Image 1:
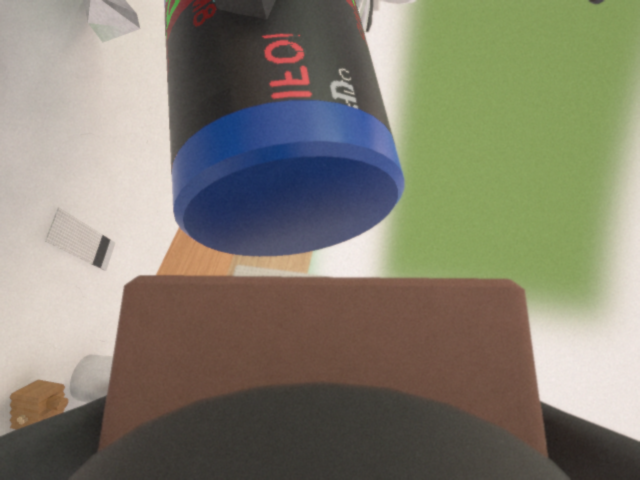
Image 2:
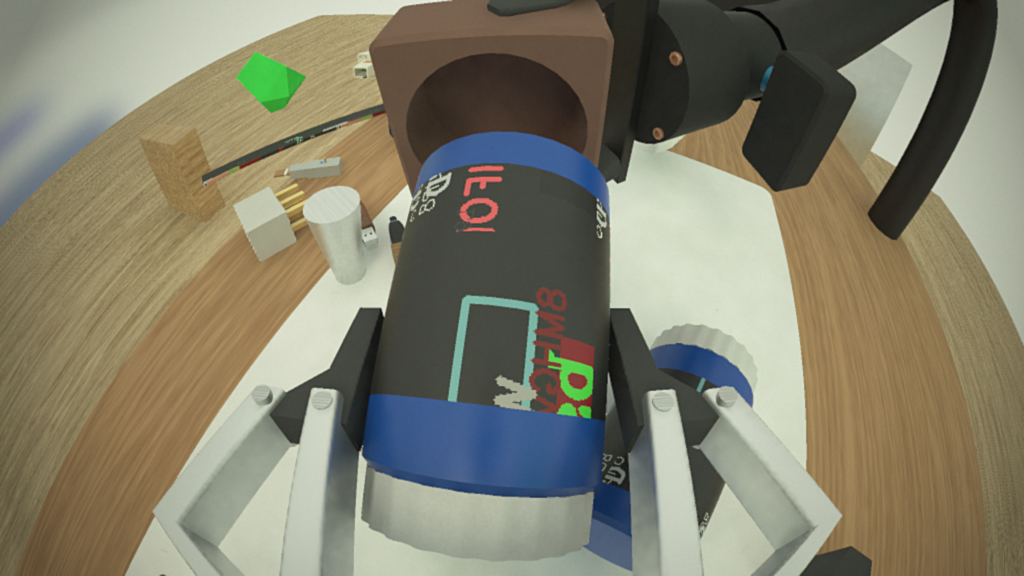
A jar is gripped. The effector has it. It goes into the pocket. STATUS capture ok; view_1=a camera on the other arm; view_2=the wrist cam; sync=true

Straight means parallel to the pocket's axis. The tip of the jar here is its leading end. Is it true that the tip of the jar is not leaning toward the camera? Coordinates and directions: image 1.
No
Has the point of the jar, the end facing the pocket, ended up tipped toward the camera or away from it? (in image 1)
Toward the camera
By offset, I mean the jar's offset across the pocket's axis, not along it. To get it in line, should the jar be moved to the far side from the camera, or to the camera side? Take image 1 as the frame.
To the far side from the camera, 6.0 mm.
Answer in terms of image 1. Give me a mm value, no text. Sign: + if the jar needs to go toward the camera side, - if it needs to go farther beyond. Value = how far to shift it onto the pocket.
-6.0
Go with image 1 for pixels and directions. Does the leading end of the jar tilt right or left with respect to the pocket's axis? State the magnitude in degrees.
Right, 10°
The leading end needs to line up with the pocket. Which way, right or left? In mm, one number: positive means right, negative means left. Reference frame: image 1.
5.9
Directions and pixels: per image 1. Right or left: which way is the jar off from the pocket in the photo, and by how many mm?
Left, 5.9 mm
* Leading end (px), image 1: x=293, y=216
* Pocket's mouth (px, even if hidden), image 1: x=316, y=308
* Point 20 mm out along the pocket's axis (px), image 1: x=317, y=229
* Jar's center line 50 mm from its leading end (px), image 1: x=268, y=59
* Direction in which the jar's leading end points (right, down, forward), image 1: [0.16, 0.91, -0.38]
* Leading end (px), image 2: x=513, y=192
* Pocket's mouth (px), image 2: x=495, y=135
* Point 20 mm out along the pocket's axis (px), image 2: x=490, y=176
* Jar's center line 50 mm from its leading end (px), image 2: x=492, y=364
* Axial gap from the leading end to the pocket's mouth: 21.0 mm
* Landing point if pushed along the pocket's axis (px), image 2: x=516, y=148
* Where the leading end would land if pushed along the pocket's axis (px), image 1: x=290, y=303
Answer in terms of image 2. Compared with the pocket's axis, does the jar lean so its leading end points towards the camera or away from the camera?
Towards
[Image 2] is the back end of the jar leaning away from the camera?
yes
